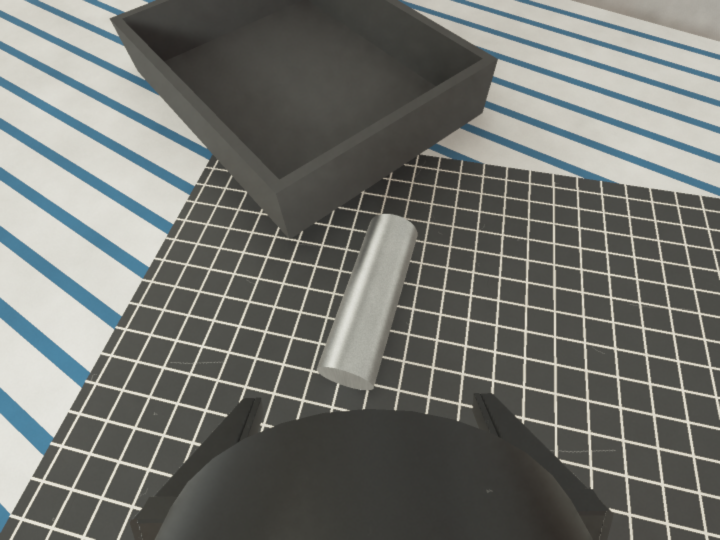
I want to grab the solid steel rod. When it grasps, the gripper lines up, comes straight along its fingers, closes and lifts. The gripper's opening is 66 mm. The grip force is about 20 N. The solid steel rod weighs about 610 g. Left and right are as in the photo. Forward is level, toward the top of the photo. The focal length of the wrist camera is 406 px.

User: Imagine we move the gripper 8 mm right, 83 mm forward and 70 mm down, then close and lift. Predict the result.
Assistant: A finger catches its edge, and pushes it aside.
